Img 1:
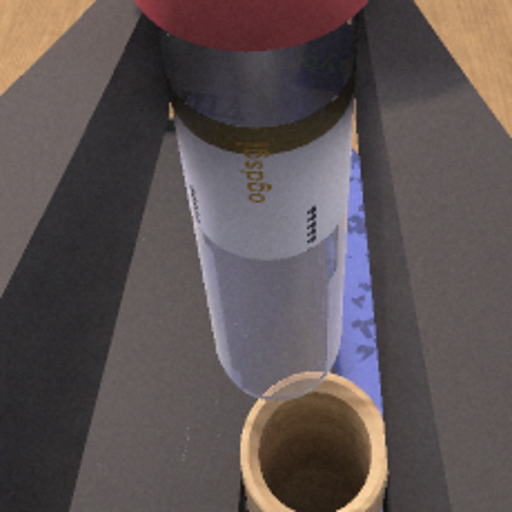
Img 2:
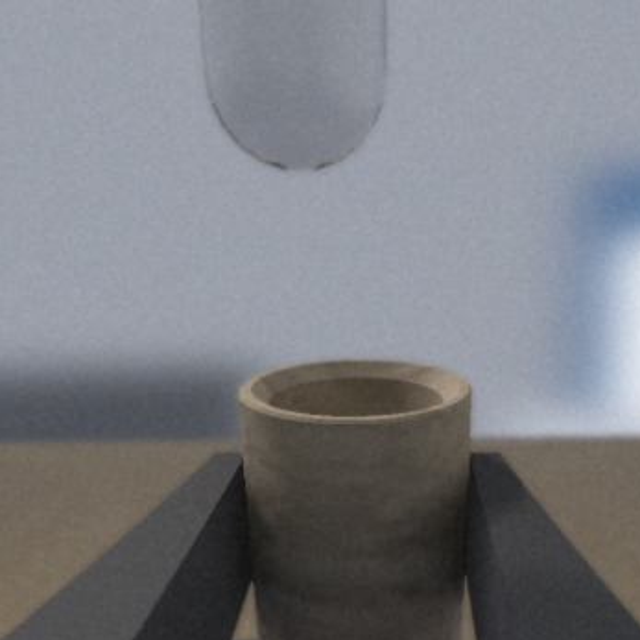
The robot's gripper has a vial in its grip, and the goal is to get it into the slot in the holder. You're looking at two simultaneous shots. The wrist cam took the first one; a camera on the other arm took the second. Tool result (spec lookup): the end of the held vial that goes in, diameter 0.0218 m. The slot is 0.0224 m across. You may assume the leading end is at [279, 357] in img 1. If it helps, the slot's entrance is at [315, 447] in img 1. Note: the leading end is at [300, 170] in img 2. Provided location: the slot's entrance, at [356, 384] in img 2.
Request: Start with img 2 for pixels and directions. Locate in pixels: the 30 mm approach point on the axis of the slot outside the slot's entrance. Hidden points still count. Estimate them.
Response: [351, 127]
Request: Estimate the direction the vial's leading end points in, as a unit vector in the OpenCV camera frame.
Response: [0.00, 0.94, 0.34]
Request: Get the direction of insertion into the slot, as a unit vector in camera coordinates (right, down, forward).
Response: [0.00, 0.94, 0.34]
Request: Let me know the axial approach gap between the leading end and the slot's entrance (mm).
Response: 25.5 mm
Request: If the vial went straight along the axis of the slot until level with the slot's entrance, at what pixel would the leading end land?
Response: [308, 371]
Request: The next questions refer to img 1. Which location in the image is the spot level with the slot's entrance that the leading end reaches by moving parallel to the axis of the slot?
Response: [283, 409]
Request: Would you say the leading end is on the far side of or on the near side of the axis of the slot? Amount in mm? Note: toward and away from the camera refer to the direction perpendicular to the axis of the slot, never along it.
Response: far side, 7.3 mm
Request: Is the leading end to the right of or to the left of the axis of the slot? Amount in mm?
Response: left, 6.1 mm
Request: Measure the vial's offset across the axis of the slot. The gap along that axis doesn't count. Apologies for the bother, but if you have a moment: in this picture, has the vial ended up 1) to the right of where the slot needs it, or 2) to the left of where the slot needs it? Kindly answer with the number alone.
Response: 2
